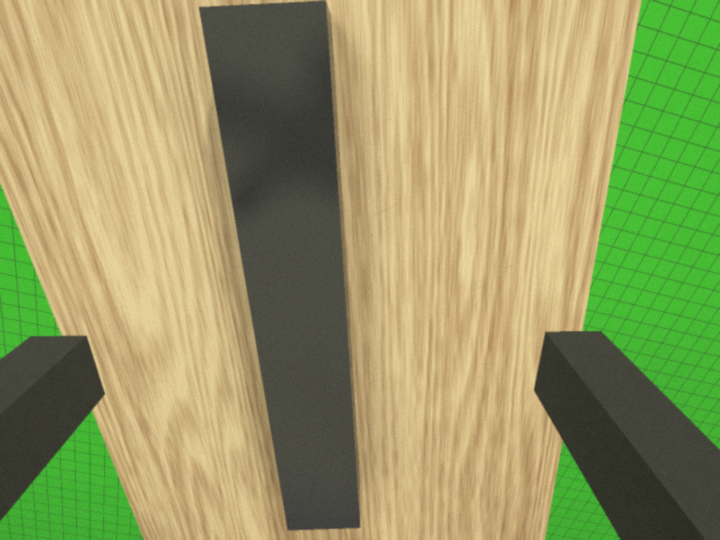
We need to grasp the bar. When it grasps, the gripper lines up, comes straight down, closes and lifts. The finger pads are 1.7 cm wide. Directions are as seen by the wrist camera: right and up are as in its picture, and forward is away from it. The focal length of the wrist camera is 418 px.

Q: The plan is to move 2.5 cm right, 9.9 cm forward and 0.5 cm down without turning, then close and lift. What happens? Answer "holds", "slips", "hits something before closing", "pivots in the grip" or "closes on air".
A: hits something before closing

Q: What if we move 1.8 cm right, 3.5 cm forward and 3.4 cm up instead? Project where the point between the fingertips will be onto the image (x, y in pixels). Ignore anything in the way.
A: (386, 230)

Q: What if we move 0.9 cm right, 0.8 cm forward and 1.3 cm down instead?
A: (355, 403)

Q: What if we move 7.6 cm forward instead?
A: (336, 321)

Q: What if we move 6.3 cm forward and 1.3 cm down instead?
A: (334, 358)
